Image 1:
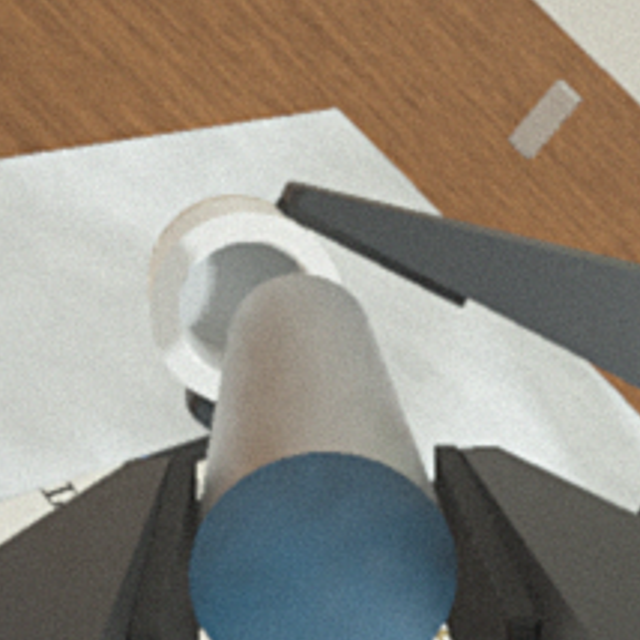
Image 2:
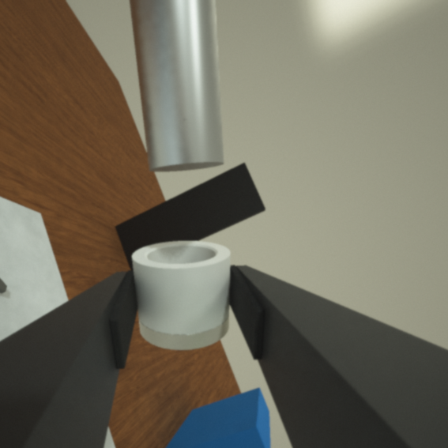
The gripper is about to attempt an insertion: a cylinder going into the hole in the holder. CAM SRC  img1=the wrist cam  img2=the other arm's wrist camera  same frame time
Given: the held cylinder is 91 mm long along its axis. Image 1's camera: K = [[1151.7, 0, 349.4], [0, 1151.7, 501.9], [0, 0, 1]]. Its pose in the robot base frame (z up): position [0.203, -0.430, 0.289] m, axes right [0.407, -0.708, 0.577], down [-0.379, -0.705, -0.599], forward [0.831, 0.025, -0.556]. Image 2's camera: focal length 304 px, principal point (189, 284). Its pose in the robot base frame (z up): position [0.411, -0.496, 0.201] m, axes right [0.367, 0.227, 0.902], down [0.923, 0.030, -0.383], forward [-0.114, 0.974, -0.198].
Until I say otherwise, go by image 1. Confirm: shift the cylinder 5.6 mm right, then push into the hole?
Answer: Not yet. That move goes the wrong way. Swing the cylinder's tail end 7° right, pivoting on its tip. Shift the cylinder 5.6 mm left. Then slide it straight in.
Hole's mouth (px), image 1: (248, 312)
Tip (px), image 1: (300, 347)
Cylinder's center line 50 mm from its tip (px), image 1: (310, 440)
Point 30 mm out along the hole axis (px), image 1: (266, 349)
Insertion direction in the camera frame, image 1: [-0.18, -0.35, 0.92]
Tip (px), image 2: (186, 167)
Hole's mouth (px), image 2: (181, 252)
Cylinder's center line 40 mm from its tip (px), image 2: (173, 17)
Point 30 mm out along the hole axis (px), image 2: (177, 165)
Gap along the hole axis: 29.5 mm
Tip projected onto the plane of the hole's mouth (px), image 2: (189, 256)
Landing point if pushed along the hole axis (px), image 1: (278, 310)
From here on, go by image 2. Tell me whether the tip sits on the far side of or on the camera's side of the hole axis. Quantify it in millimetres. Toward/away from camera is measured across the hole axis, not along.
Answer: Camera's side, 4.8 mm
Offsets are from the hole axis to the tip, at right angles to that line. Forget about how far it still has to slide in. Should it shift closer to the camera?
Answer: No
